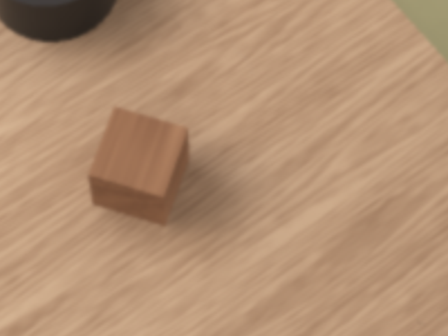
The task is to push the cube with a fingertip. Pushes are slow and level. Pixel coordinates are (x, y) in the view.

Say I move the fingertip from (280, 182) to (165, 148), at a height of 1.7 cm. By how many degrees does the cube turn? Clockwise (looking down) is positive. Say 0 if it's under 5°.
-27
